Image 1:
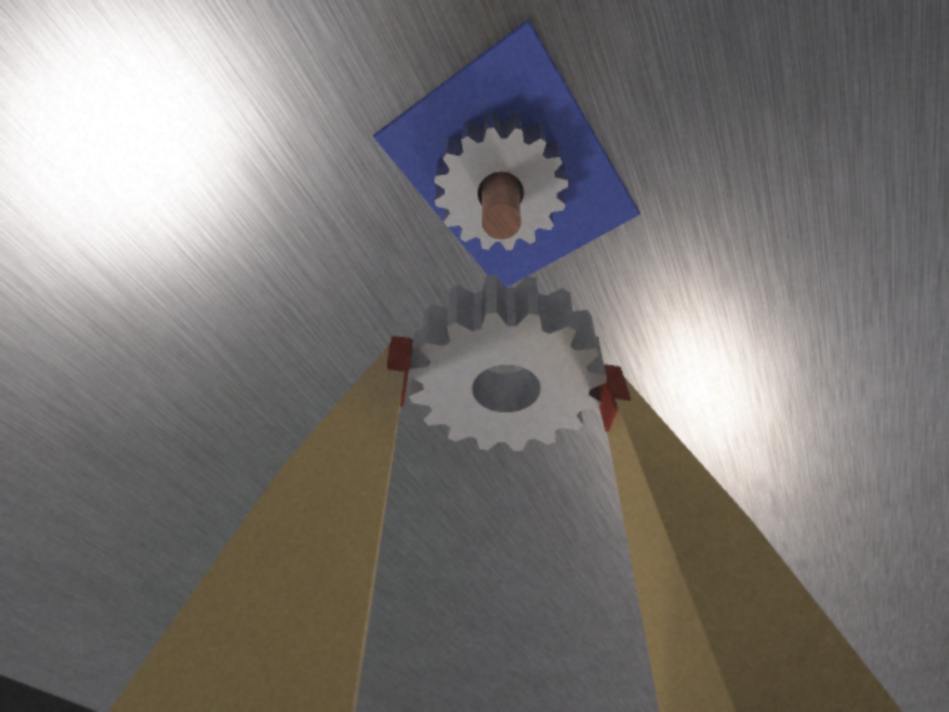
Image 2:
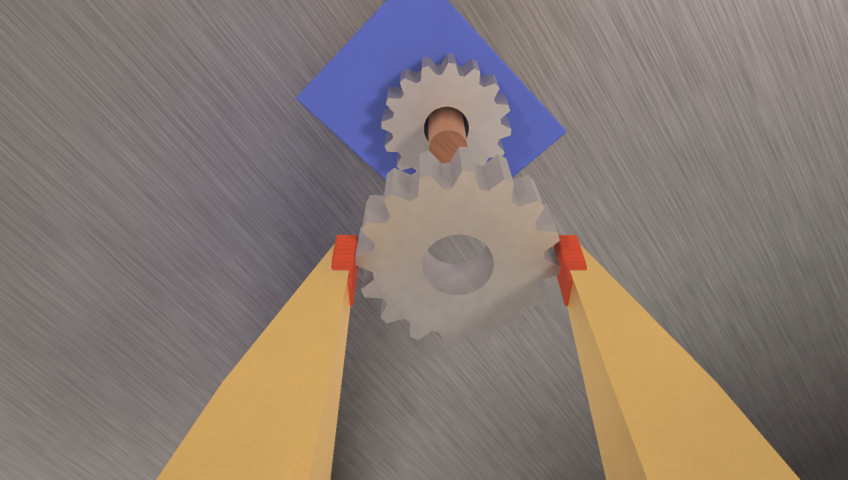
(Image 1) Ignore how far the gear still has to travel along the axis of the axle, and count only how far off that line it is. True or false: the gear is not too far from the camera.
False
